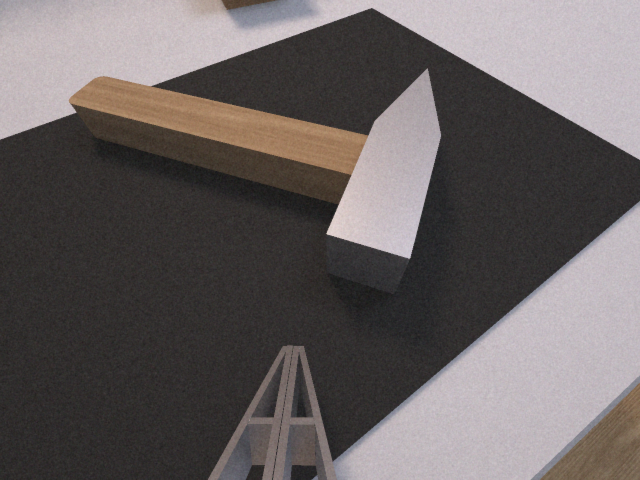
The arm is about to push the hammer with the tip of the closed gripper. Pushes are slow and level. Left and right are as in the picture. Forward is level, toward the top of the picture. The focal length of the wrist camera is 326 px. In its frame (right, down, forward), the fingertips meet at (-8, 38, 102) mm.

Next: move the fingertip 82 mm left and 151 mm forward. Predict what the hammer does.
It slides, and turns clockwise by about 20° (seen from above).
